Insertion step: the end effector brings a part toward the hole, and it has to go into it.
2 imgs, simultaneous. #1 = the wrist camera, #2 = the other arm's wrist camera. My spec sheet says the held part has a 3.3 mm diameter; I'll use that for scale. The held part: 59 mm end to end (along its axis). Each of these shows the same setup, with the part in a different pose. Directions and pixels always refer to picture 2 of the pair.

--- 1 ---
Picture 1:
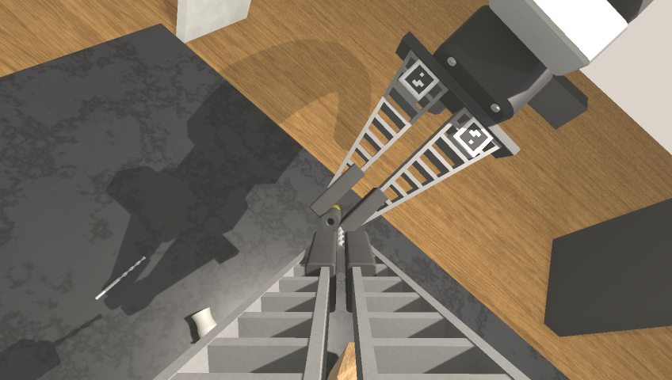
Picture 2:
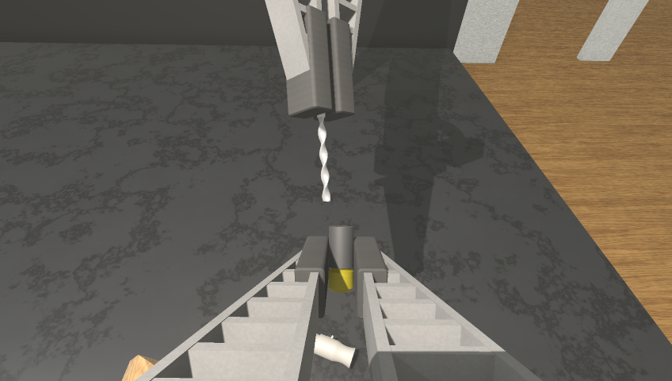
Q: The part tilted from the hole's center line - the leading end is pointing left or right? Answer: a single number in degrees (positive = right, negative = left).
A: 4

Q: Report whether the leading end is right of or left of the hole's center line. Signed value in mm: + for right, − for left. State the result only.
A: -5.9
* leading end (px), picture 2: x=326, y=201

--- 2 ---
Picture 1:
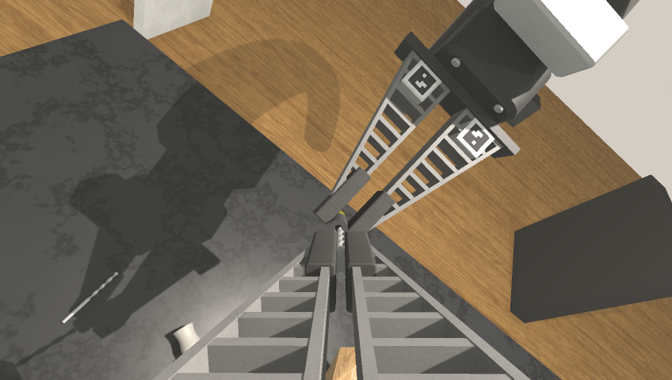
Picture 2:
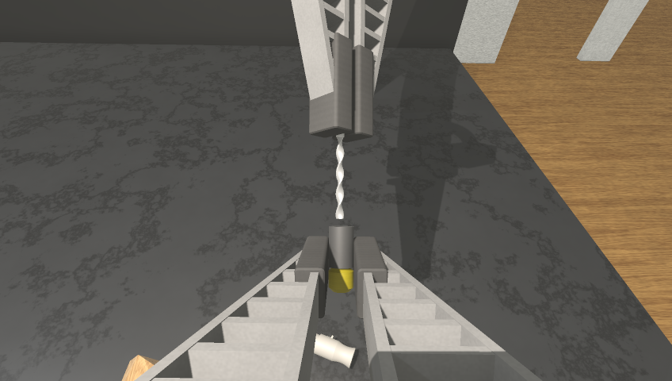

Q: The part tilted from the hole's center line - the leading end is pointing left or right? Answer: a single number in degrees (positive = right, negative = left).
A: 0

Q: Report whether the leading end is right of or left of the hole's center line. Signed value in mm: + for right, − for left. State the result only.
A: -0.7
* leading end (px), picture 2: x=339, y=218

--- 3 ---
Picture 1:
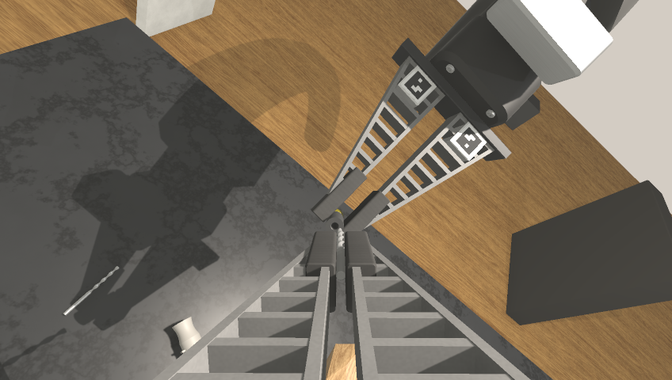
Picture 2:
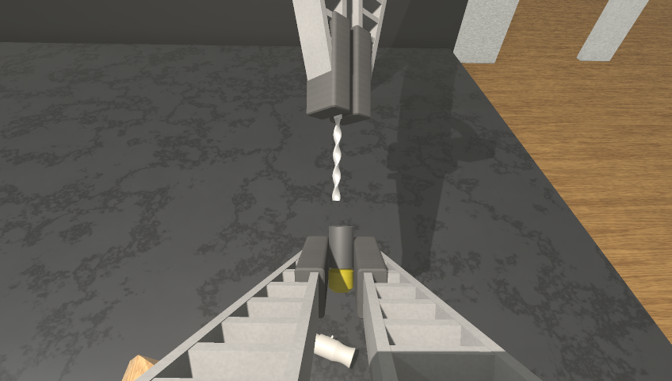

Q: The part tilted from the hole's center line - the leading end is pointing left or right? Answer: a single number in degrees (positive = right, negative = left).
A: -1

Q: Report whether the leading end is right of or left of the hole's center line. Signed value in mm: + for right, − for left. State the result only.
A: -2.1
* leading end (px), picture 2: x=336, y=200
